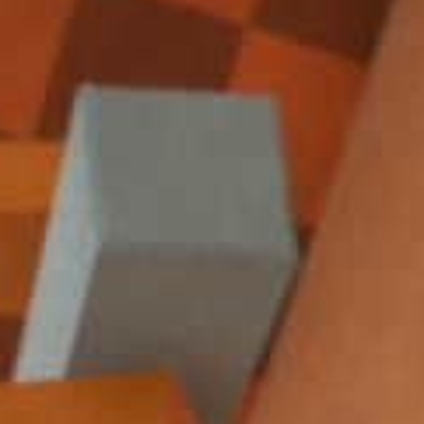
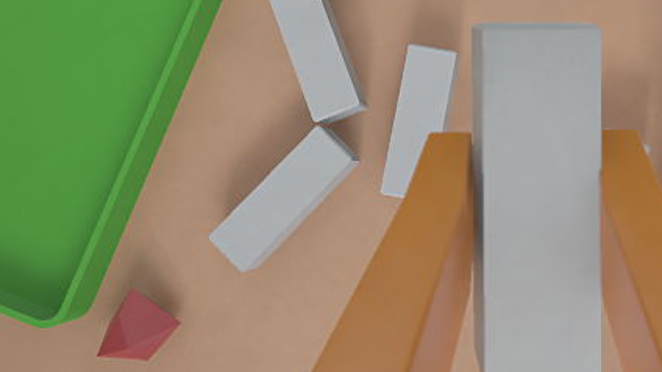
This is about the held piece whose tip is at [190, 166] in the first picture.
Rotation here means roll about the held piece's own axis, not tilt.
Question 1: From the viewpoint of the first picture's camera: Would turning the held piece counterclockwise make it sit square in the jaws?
No
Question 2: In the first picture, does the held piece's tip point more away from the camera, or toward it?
Toward
